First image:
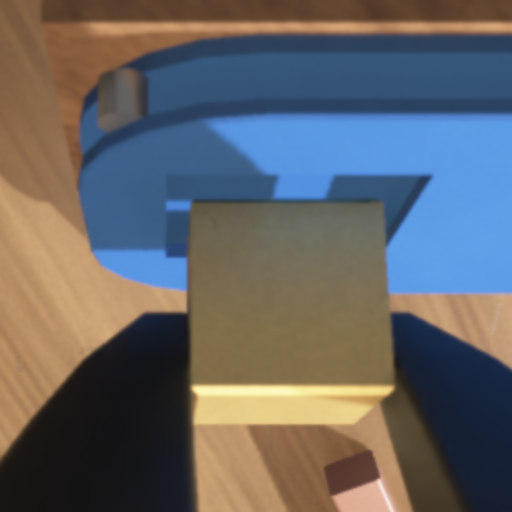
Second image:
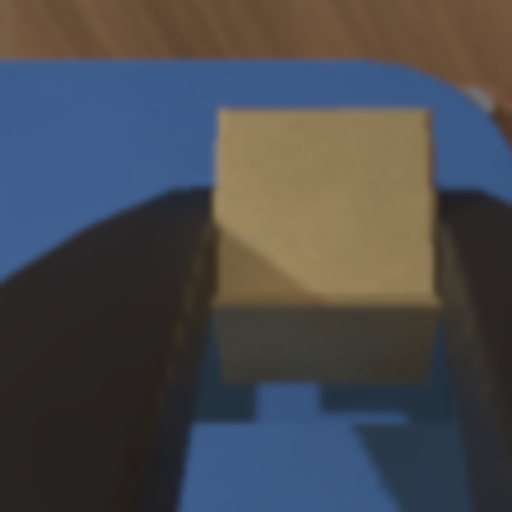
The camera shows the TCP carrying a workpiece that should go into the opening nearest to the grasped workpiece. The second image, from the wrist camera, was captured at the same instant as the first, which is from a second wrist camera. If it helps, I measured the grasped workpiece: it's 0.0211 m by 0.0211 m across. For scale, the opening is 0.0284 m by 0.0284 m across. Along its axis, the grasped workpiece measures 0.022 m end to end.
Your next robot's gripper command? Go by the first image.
It's lined up and straight, so guide it straight in.
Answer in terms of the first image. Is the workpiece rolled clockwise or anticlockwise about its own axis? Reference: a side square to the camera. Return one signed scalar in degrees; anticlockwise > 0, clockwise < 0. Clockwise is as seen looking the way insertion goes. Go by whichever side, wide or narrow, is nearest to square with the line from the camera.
-7
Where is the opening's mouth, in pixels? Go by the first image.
(285, 220)
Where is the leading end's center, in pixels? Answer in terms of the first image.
(276, 229)
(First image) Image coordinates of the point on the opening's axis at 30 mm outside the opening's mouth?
(293, 474)
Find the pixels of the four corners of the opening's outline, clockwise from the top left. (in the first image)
(166, 174), (434, 174), (380, 257), (165, 257)
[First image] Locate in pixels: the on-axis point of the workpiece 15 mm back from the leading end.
(280, 352)
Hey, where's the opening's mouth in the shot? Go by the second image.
(316, 298)
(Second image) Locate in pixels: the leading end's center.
(325, 294)
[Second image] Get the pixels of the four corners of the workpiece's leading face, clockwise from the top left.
(237, 214), (413, 214), (419, 380), (232, 380)
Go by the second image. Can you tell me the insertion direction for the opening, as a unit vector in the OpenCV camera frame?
[0.00, 0.49, 0.87]
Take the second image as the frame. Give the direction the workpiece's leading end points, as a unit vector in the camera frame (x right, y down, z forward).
[0.00, 0.49, 0.87]
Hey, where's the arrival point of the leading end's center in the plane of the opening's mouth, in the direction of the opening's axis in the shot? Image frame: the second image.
(325, 298)
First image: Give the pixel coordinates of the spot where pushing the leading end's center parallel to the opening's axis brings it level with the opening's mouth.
(276, 220)
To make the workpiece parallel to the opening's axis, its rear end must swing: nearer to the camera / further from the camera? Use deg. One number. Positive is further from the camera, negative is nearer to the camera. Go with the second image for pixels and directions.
0
